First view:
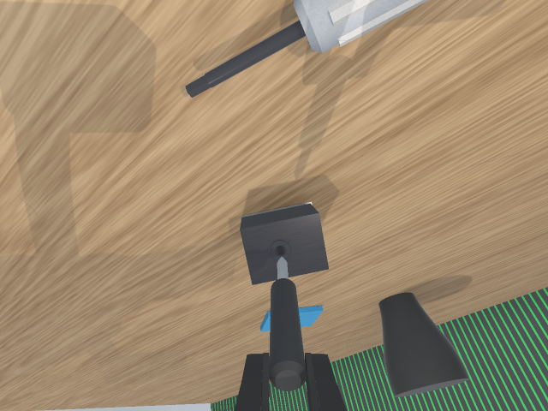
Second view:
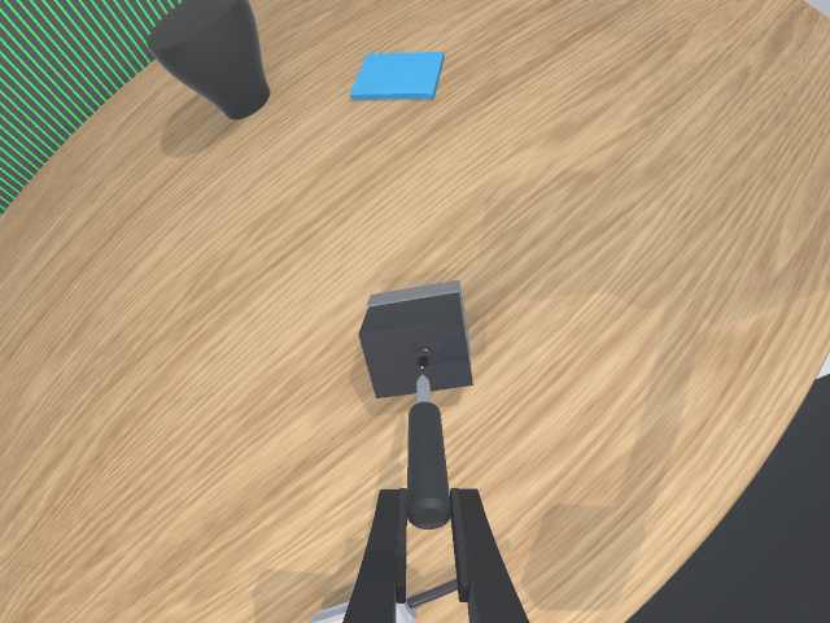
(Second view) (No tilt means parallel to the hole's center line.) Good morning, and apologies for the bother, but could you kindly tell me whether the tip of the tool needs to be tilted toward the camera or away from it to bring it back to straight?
Toward
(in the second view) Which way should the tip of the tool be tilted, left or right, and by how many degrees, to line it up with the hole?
Right, 3 degrees
